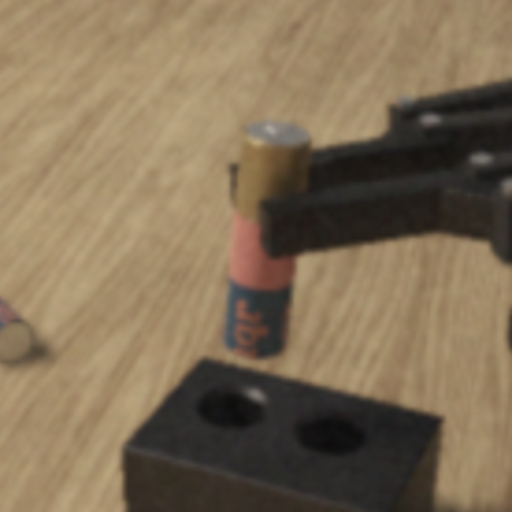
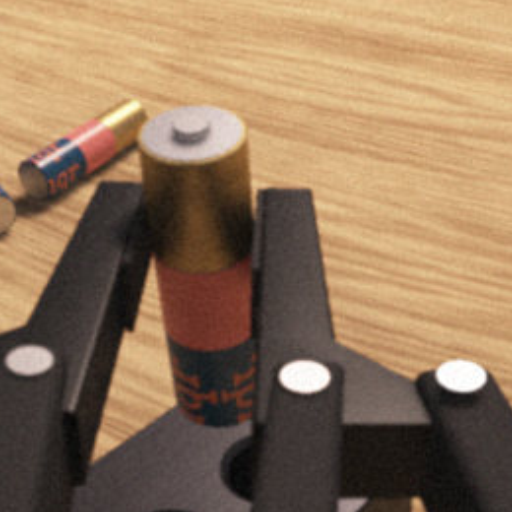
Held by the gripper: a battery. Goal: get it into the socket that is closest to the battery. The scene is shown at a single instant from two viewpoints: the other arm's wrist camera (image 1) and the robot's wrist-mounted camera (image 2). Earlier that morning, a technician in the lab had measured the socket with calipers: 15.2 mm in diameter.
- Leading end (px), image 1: x=255, y=344
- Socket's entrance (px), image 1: x=233, y=407
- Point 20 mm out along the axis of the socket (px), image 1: x=234, y=333
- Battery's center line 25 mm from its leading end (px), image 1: x=265, y=242
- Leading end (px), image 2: x=221, y=395
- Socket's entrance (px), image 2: x=271, y=467
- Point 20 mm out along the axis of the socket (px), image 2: x=265, y=385
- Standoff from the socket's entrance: 20.5 mm
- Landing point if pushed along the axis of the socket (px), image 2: x=230, y=479
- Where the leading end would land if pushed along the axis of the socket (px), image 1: x=253, y=421
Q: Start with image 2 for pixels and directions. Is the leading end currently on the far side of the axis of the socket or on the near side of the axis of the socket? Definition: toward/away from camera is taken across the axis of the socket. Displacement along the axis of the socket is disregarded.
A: Near side
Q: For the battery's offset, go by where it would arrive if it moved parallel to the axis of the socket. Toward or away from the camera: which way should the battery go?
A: Away from the camera
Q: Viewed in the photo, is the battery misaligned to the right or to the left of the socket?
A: Left
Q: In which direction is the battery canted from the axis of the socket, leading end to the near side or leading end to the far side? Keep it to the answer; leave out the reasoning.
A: Far side
